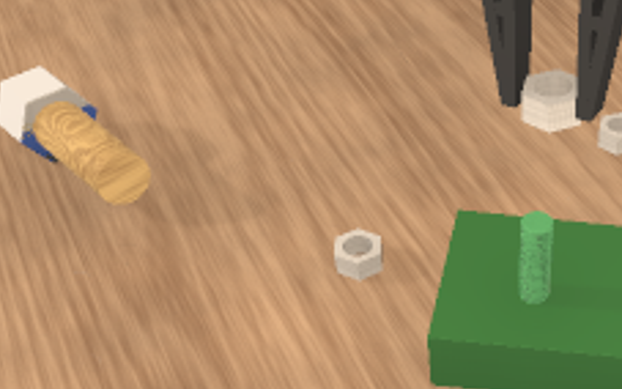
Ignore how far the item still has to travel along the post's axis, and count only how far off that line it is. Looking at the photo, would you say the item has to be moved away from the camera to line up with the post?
No

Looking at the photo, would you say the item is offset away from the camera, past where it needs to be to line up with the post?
Yes

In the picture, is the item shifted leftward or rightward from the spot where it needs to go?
It's shifted rightward.

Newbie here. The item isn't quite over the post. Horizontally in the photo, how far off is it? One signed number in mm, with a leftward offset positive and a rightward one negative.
-3 mm

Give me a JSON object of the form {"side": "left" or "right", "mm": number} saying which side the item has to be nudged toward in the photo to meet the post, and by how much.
{"side": "left", "mm": 3}
